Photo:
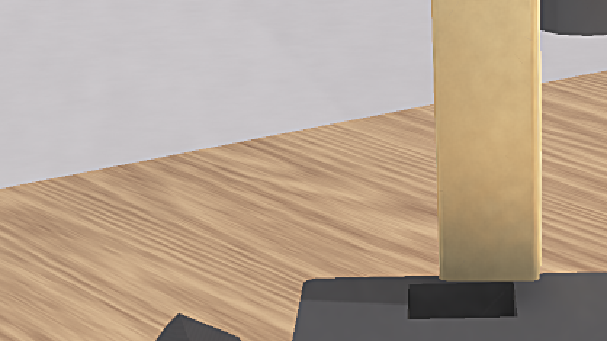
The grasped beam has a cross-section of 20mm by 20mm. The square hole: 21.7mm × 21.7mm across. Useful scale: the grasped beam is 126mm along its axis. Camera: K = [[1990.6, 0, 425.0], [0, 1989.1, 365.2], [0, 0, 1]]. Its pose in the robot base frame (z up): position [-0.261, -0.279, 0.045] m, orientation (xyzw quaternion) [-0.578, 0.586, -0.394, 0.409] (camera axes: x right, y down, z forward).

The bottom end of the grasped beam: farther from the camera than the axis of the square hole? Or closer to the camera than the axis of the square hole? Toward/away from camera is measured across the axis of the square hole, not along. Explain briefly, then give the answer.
Leading end at [491, 262], square hole at [461, 300]
Gap along the axis ≈ 6.1 mm
Pushed straight in, it lands at [491, 291]
Its miss has a component of 8.8 px farther from the camera
Scale that way ≈ 1.59 px/mm
Offset = 8.8 / 1.59 = 5.5 mm
Final answer: Farther
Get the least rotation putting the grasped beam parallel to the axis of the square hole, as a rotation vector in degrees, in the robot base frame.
[0, 3, 0]
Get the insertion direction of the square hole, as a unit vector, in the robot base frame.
[0.00, 0.00, -1.00]
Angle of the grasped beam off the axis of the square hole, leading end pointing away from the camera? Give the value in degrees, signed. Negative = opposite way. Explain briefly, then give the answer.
If it were straight, the grasped beam would be seen about 72° from end-on
It's seen about 70° from end-on
Its back end leans 72 - 70 = 2° closer to the camera, so its leading end points farther from the camera
Final answer: 2
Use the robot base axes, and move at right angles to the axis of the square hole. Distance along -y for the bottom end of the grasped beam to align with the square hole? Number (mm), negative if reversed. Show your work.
Move right ≈ -6.1 mm, along [-0.02, -1.00, 0.00]
Move farther from the camera ≈ -5.5 mm, along [1.00, -0.02, 0.00]
y: -6.1 × -1.0 + -5.5 × -0.02 = 6.2 mm
Final answer: -6.2
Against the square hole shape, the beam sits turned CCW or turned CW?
CW
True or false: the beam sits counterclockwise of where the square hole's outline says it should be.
False.
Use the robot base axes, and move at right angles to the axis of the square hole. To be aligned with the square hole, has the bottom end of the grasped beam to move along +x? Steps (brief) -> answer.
Move right ≈ -6.1 mm, along [-0.02, -1.00, 0.00]
Move farther from the camera ≈ -5.5 mm, along [1.00, -0.02, 0.00]
x: -6.1 × -0.02 + -5.5 × 1.0 = -5.4 mm
Final answer: No
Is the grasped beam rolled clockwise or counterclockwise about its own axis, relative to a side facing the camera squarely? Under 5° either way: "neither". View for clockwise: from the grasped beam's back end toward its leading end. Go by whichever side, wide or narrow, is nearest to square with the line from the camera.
neither
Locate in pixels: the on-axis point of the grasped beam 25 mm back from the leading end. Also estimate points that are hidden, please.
[489, 144]
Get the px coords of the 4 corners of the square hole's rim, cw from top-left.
[408, 284], [513, 282], [517, 317], [407, 319]
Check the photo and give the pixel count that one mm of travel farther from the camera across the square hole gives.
1.6
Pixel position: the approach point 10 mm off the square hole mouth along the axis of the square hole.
[460, 252]
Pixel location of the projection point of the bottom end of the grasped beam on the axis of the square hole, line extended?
[461, 271]
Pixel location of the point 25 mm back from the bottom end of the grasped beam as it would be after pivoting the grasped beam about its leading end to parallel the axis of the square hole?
[490, 142]
